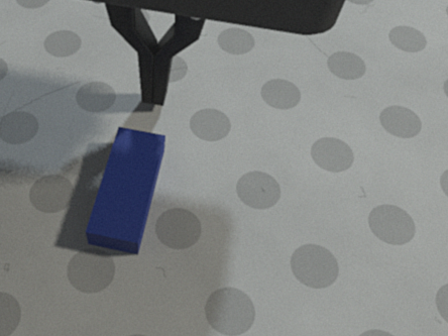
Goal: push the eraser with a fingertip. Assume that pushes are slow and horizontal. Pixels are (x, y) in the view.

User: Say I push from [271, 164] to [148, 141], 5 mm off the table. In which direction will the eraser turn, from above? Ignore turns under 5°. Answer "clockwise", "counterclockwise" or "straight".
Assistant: counterclockwise
